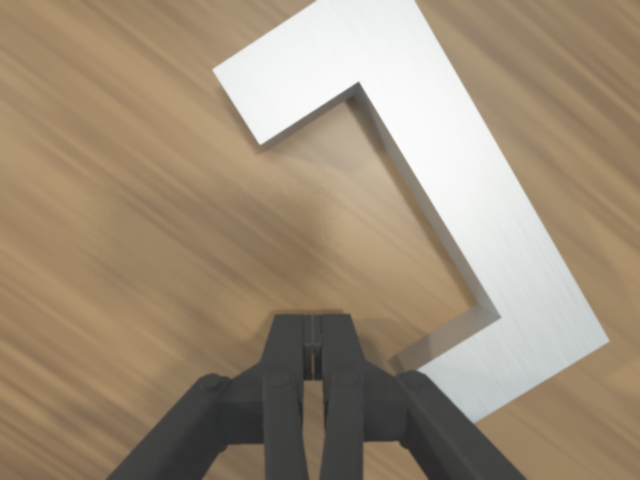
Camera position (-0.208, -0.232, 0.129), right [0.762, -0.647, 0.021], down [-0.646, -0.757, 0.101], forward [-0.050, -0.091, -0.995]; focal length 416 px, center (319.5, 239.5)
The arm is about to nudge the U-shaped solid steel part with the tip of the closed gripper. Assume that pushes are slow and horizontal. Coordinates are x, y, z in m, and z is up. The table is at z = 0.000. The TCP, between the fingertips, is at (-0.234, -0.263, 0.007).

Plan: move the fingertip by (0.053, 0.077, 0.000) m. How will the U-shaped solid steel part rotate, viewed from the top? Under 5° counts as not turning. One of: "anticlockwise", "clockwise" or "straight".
clockwise

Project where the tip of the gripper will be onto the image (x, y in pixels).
(278, 4)
